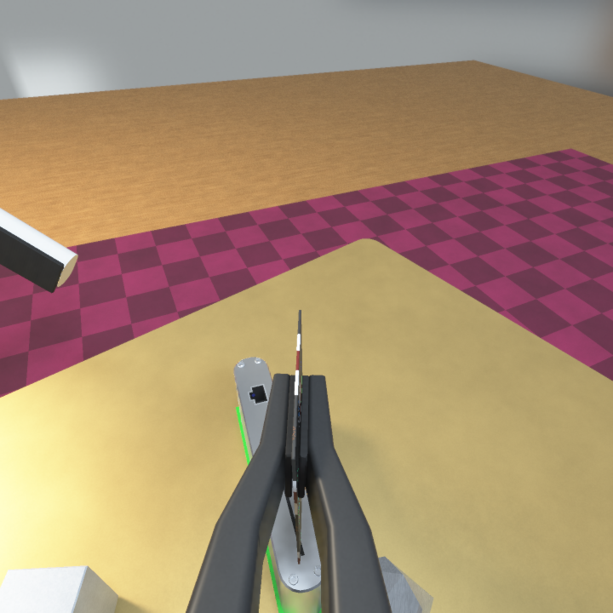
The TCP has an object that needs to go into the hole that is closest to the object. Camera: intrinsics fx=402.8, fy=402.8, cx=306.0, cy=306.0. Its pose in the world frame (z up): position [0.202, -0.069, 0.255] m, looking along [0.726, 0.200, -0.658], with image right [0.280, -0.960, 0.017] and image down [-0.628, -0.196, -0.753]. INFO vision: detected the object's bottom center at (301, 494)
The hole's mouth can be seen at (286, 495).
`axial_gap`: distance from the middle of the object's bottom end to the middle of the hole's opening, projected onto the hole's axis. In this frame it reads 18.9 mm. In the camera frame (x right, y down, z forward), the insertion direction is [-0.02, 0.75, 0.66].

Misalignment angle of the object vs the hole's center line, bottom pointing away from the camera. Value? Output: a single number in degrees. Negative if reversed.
1
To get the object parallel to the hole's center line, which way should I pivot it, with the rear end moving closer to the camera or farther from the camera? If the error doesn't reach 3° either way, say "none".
none
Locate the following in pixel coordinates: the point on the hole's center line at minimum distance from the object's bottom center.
(286, 476)
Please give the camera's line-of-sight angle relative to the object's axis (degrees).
22°
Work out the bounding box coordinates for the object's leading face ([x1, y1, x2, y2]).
[298, 440, 303, 560]
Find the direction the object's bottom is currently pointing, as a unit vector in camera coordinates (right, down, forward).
[0.00, 0.74, 0.68]
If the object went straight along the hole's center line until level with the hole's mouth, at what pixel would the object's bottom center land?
(300, 512)
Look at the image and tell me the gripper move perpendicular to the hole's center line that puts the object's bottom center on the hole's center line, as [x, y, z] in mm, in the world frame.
[5.6, 8.8, 0.0]
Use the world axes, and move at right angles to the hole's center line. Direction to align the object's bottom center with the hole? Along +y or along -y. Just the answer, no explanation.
+y
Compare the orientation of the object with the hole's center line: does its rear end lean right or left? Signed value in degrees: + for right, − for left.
-1
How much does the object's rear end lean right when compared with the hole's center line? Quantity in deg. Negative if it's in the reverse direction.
-1
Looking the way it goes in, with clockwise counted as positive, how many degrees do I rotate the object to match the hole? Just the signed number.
-18
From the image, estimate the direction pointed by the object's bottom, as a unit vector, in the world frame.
[0.03, -0.01, -1.00]
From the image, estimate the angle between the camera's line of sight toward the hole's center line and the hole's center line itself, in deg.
24°
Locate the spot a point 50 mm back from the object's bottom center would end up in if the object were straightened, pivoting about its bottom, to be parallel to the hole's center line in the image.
(302, 431)
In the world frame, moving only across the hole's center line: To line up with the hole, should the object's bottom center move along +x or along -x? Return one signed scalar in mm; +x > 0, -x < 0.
5.6
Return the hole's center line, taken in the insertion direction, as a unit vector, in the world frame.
[0.00, 0.00, -1.00]
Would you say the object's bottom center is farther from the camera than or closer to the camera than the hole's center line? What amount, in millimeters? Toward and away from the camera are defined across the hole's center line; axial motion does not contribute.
Closer, 8.1 mm
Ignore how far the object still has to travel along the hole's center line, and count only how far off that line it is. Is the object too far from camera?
No
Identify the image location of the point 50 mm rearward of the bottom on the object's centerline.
(299, 435)
